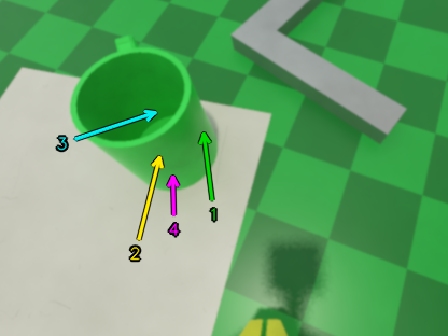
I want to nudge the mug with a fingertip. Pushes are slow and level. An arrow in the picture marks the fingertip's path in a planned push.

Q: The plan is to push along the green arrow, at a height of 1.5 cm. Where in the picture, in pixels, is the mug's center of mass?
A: [158, 123]

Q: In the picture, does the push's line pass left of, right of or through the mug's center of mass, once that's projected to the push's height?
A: Right of it

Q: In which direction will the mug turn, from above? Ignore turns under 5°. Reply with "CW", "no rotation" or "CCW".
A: CCW
